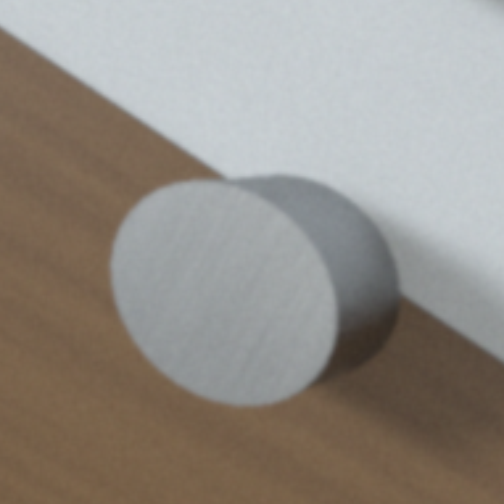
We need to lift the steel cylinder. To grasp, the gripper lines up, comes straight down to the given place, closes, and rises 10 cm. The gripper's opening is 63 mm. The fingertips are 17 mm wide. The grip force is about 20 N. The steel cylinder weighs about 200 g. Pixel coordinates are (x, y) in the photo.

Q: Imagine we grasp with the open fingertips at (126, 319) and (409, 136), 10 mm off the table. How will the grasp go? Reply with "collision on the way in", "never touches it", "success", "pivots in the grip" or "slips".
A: success
